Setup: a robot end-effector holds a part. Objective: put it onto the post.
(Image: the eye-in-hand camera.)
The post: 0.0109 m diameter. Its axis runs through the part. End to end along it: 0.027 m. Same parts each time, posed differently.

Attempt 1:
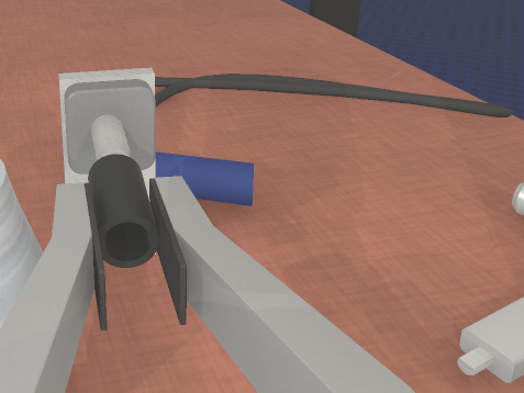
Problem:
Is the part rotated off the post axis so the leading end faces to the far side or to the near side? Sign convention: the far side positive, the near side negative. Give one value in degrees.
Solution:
-1
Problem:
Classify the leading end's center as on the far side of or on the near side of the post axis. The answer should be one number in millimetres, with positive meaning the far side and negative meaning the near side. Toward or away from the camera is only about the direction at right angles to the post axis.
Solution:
-4
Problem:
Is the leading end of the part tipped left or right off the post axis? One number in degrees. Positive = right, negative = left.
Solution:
2
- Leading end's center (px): (115,177)
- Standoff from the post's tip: 14 mm

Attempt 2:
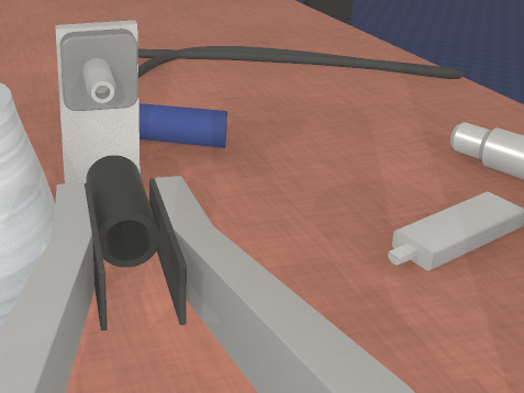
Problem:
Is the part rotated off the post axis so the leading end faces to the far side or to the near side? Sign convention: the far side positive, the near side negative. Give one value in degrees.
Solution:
0
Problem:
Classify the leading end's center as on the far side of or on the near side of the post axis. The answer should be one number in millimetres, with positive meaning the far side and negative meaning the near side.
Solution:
3
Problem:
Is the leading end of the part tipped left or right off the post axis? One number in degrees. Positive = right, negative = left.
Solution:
0
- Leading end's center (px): (112,178)
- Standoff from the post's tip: 51 mm

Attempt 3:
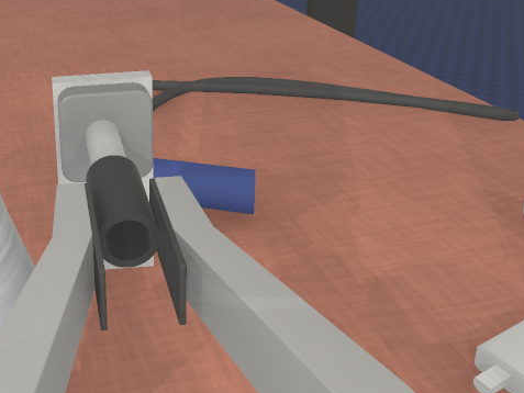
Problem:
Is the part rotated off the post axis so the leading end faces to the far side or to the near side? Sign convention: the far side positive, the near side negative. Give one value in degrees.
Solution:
0
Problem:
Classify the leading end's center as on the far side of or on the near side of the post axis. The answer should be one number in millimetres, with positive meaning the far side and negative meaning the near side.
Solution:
0
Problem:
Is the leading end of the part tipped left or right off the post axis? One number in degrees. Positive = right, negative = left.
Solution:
0
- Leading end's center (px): (112,178)
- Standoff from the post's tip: 5 mm

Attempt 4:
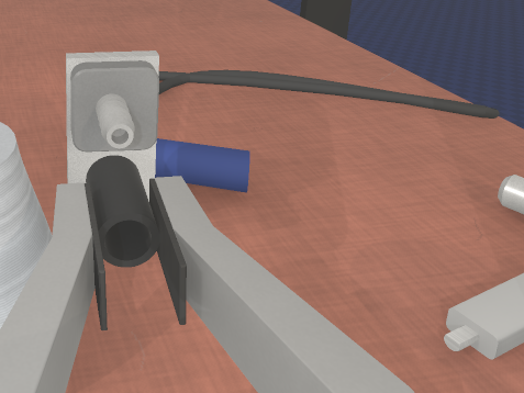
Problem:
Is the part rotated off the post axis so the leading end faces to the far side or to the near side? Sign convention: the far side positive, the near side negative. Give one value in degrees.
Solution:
0
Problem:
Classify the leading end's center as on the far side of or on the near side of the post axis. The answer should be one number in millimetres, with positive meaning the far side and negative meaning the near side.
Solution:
1
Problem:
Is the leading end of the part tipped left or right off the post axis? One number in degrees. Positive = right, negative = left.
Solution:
0
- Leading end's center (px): (112,178)
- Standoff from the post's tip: 21 mm

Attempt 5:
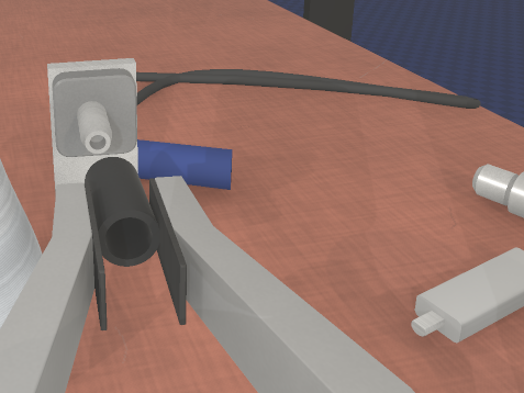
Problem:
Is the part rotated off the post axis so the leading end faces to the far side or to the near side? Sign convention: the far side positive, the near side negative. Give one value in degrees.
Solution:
2
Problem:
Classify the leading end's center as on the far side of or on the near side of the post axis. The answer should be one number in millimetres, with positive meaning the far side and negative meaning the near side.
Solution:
-4
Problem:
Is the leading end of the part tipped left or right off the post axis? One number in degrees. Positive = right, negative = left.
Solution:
-2
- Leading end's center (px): (111,180)
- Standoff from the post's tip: 29 mm

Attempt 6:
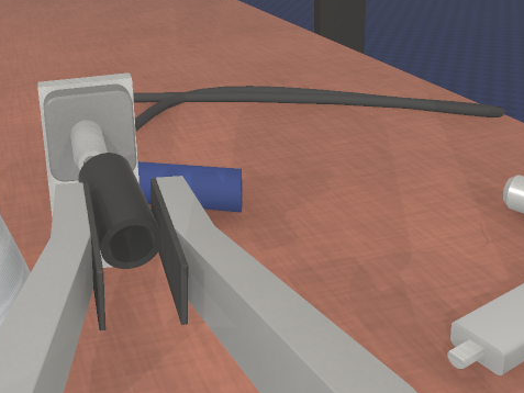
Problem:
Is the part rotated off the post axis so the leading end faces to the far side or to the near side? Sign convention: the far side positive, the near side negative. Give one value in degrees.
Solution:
-10
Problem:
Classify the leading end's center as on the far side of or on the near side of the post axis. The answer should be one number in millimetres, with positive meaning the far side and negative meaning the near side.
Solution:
-4
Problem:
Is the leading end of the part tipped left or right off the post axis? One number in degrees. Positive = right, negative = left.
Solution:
-5
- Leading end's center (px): (104,175)
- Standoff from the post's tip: 15 mm

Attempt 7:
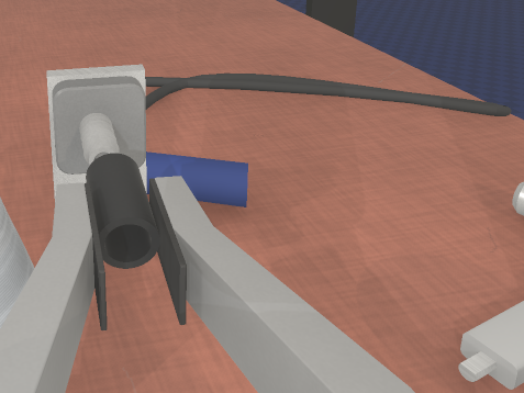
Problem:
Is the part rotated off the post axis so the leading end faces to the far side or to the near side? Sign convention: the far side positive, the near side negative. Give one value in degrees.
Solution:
-4
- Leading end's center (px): (112,175)
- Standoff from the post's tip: 9 mm

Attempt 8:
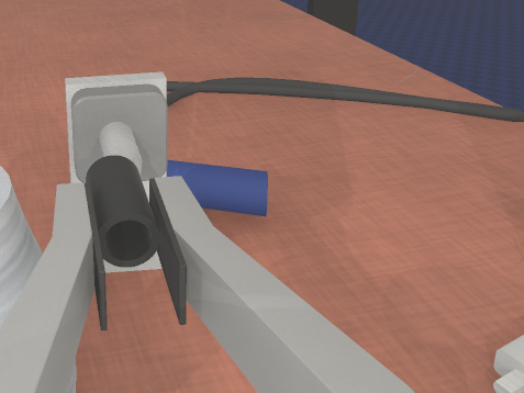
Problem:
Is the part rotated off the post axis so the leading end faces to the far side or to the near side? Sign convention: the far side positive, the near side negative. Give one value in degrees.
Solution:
0
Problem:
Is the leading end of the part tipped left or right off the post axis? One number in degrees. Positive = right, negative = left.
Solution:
0
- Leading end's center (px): (112,178)
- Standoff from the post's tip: 3 mm
